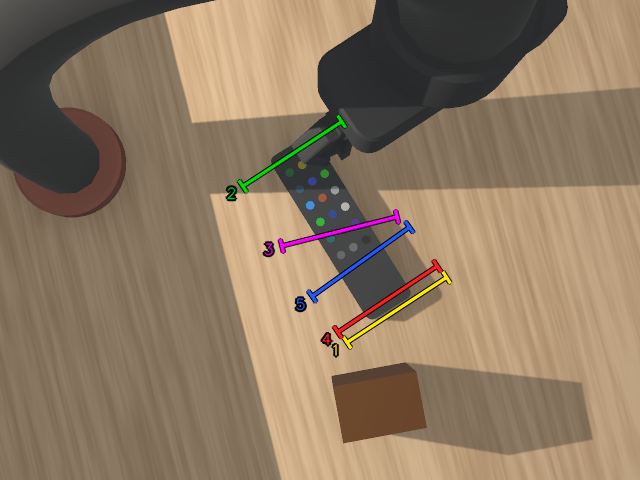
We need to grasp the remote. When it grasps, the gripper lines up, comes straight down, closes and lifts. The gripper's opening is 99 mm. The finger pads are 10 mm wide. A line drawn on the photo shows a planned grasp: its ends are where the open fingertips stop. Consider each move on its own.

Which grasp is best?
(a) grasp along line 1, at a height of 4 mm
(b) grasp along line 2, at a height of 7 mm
(b)
